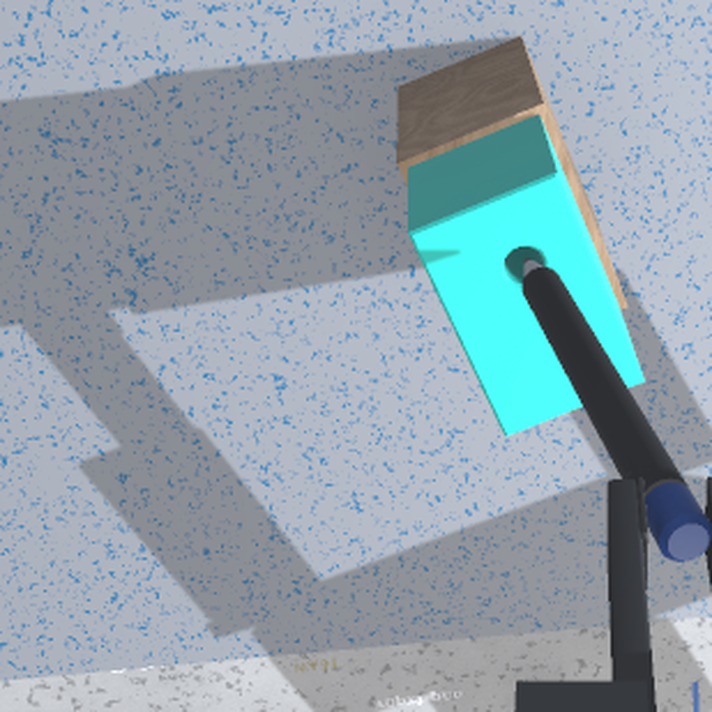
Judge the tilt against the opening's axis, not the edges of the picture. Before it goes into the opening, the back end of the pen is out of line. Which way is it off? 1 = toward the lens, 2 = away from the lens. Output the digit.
2

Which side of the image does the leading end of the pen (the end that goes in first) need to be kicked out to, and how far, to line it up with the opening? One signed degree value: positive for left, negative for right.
-8°

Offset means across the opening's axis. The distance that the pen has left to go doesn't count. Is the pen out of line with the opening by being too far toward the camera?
Yes

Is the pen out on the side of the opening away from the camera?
No

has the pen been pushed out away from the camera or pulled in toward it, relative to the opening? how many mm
pulled in toward the camera, 5.0 mm
